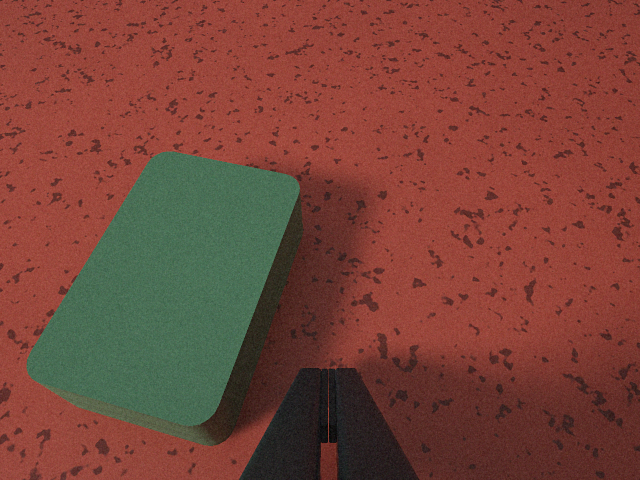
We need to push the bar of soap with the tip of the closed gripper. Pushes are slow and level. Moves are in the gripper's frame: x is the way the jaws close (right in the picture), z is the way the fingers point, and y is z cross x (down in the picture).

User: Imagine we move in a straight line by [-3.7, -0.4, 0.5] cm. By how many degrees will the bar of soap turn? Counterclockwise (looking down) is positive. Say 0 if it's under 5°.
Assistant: -19

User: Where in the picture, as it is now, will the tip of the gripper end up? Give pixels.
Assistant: [203, 354]

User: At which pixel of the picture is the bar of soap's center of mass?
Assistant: [187, 284]

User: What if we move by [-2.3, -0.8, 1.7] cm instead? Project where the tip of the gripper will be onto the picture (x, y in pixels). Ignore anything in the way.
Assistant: [256, 325]

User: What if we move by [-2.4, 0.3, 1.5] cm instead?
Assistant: [254, 357]

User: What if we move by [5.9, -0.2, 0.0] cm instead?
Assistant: [534, 369]

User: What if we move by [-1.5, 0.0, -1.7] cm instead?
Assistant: [271, 413]

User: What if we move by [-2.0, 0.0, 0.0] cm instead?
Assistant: [260, 376]
